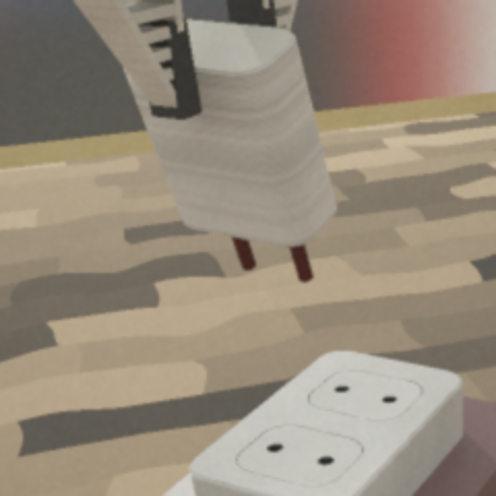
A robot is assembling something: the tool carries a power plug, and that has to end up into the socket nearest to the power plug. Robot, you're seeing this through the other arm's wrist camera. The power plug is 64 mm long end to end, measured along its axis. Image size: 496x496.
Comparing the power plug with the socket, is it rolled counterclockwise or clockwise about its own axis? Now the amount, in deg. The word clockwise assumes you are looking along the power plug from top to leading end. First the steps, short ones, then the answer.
Across its leading end, its midline runs from [243, 266] to [312, 280]
Matched to the socket, that would run from [243, 266] to [313, 279]
So it's rolled about 1° clockwise
Answer: 1 degree clockwise
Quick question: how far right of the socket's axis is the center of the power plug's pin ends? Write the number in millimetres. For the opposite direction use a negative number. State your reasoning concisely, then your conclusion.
Leading end at [277, 273], socket at [300, 454]
Gap along the axis ≈ 60.5 mm
Pushed straight in, it lands at [303, 455]
Its miss has a component of 2.7 px right
Scale that way ≈ 3.2 px/mm
Offset = 2.7 / 3.2 = 0.8 mm
Answer: +0.8
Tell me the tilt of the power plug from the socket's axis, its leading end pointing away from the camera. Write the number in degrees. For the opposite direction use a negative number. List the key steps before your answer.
If it were straight, the power plug would be seen about 68° from end-on
It's seen about 56° from end-on
Its top leans 68 - 56 = 12° towards the camera, so its leading end points away from the camera
Answer: +12
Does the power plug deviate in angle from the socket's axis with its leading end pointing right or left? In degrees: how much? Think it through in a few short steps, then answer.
Leading end at [277, 273]
50 mm back along its center line: [223, 101]
If it were straight, that would be at [251, 81]
The difference has a component of 29.9 px left
At about 4.18 px/mm, that's 29.9 / 4.18 = 7.2 mm
Its top leans asin(7.2 / 50) = 8° that way, so its leading end points right
Answer: 8 degrees right
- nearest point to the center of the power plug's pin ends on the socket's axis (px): [274, 271]
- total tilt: 15 degrees
